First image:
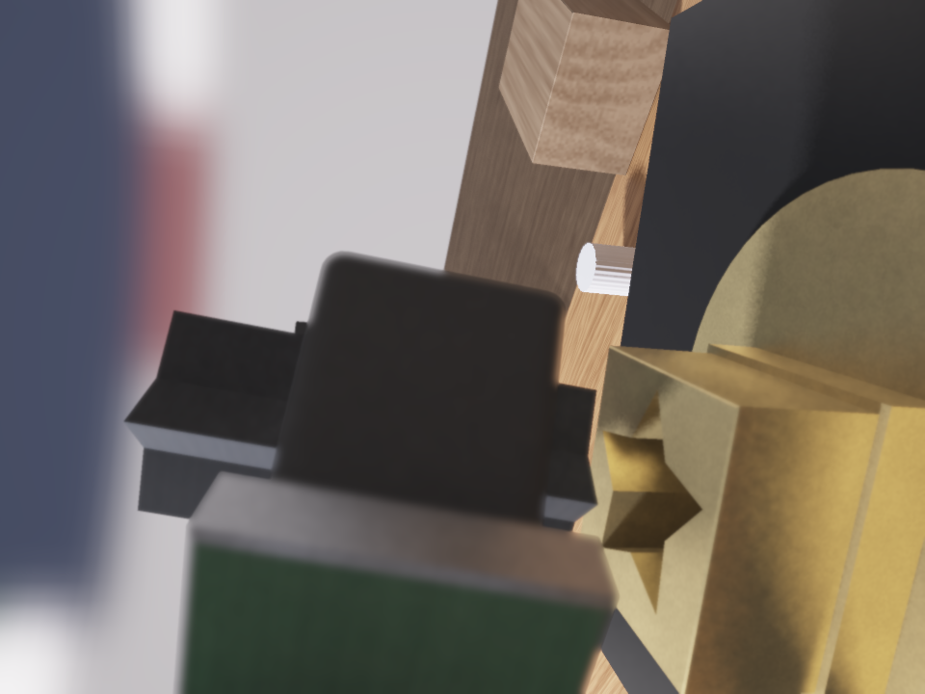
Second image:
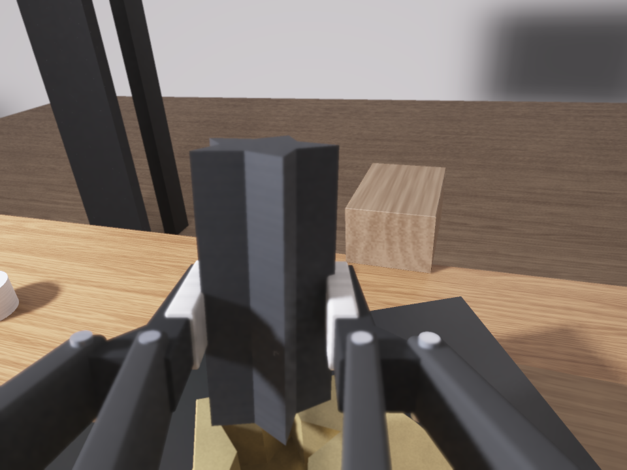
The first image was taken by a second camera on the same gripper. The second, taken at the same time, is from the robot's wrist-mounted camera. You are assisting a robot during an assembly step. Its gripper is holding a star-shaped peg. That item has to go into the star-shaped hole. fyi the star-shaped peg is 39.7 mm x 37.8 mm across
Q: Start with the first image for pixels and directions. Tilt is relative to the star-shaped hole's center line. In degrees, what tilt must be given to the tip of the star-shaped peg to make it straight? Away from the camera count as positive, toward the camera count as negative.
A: +6°
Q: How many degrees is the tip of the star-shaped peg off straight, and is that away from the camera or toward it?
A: 6°, toward the camera
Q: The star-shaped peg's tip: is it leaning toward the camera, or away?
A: toward
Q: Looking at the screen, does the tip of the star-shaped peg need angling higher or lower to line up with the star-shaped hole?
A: Higher
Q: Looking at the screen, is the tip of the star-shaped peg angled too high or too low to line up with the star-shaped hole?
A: Too low
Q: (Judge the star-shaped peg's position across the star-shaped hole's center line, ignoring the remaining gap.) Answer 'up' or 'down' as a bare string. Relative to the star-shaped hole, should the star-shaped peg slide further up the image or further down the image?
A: down
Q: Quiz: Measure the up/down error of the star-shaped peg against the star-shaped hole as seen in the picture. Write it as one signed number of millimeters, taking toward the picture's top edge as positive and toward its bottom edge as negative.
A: +3 mm
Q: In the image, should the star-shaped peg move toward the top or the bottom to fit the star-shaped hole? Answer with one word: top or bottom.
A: bottom
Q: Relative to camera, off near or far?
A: Far
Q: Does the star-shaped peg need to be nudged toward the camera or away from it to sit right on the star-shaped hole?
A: Toward it
